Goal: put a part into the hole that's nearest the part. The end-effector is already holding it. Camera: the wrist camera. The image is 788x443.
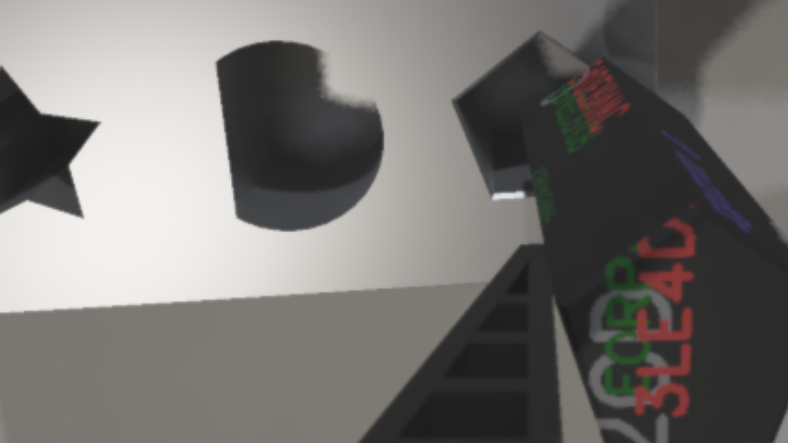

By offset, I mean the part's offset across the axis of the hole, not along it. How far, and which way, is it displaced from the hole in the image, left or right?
11 mm right

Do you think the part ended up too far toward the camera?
No

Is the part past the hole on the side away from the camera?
Yes

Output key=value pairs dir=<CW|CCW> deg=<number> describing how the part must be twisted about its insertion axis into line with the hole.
dir=CCW deg=3

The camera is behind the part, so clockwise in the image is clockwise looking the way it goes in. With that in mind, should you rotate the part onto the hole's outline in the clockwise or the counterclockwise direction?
Rotate it in the counterclockwise direction.

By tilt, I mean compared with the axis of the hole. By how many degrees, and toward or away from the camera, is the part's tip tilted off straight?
3 degrees, away from the camera.

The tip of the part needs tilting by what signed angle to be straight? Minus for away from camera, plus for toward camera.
+3°

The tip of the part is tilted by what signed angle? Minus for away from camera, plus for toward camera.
-3°
